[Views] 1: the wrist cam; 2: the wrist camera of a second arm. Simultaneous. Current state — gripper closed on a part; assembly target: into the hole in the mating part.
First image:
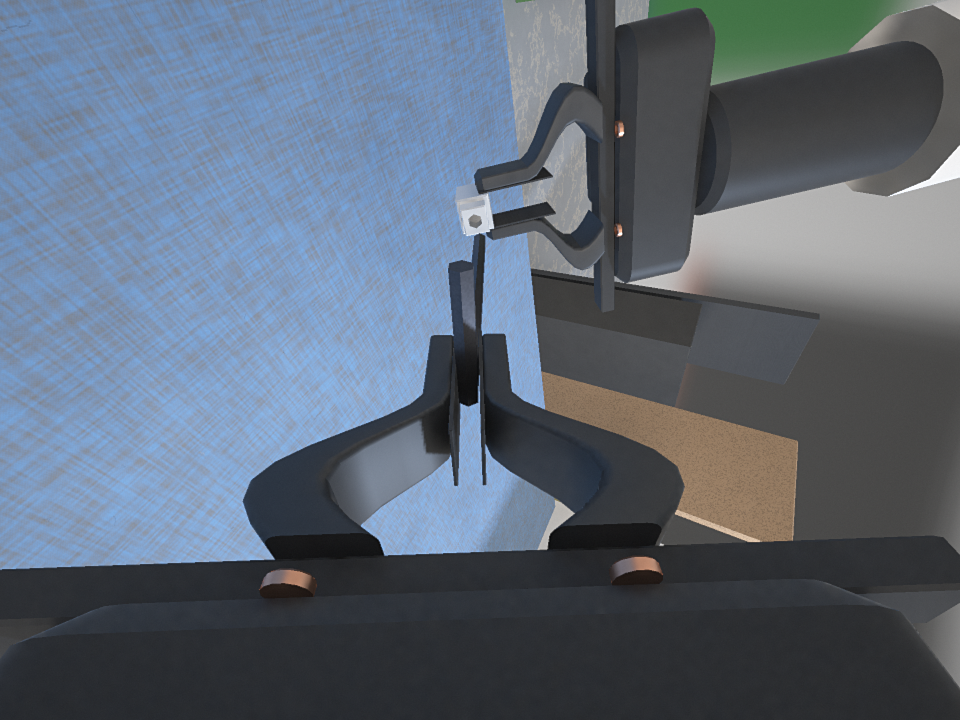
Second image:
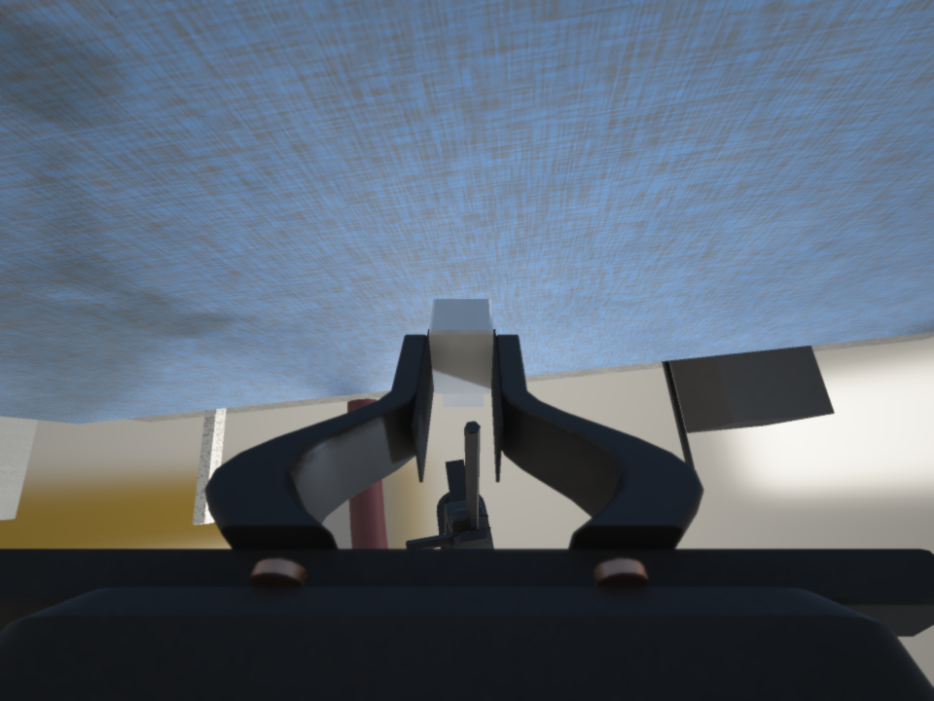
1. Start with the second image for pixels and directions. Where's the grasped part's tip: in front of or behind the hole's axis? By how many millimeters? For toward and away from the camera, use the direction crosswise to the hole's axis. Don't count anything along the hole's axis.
1 mm in front
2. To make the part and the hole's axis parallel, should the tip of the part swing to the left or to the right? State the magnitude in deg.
0°
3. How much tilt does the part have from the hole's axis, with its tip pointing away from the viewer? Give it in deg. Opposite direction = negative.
-3
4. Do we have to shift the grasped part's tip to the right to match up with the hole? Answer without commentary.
no
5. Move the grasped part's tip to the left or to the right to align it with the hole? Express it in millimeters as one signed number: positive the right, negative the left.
-2
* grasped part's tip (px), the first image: (480, 238)
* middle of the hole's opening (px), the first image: (475, 221)
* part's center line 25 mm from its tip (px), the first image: (477, 274)
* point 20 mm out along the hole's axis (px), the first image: (475, 244)
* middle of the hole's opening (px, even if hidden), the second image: (463, 394)
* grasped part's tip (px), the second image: (472, 426)
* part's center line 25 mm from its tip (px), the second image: (472, 474)
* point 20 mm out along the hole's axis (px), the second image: (465, 443)
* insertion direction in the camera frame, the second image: [0.00, -0.74, -0.67]
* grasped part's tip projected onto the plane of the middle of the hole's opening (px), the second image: (472, 397)
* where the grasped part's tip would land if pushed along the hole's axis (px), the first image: (479, 226)
